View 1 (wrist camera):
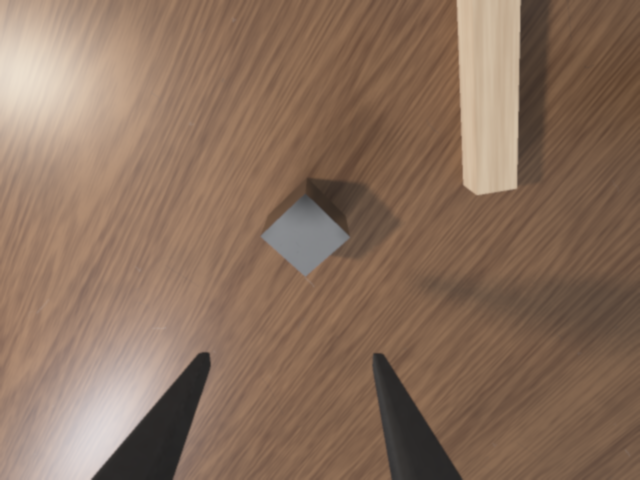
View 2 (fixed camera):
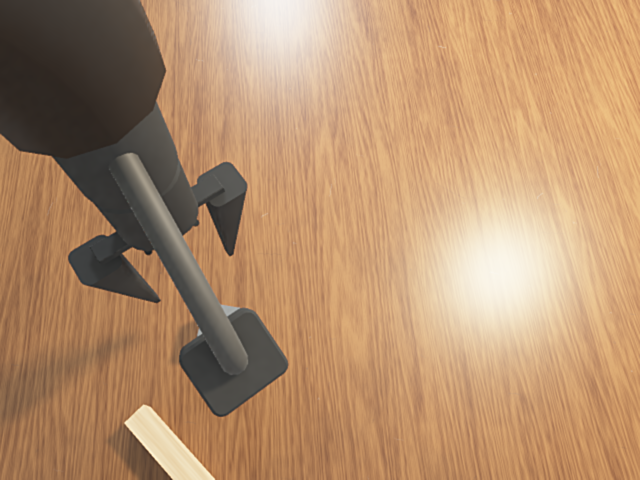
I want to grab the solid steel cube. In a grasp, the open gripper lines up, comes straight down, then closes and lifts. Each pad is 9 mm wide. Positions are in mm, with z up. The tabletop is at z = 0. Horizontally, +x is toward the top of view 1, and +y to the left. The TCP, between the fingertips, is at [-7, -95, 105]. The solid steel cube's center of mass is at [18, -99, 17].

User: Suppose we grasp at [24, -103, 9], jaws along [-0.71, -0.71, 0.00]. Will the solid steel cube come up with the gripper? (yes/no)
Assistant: yes
